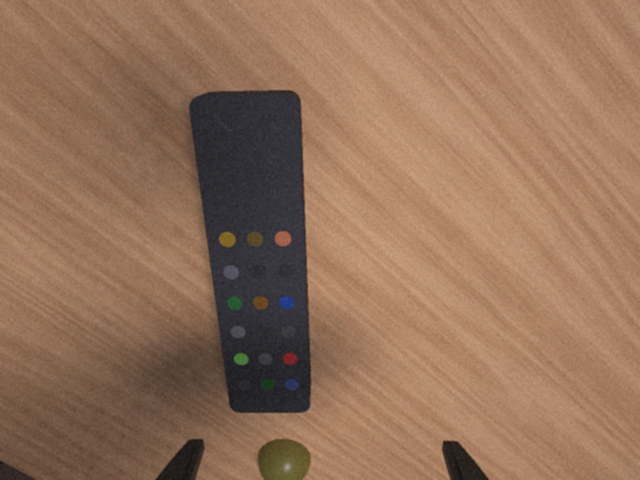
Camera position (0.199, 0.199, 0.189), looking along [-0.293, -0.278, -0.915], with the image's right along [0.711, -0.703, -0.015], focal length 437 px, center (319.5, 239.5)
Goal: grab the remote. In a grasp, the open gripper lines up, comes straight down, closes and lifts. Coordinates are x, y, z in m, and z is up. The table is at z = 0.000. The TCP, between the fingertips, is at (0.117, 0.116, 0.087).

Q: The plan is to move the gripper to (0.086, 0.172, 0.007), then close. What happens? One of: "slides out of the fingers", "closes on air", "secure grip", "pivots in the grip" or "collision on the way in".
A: collision on the way in

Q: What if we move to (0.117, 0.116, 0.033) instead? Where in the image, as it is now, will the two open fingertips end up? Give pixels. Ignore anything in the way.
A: (236, 340) and (411, 341)
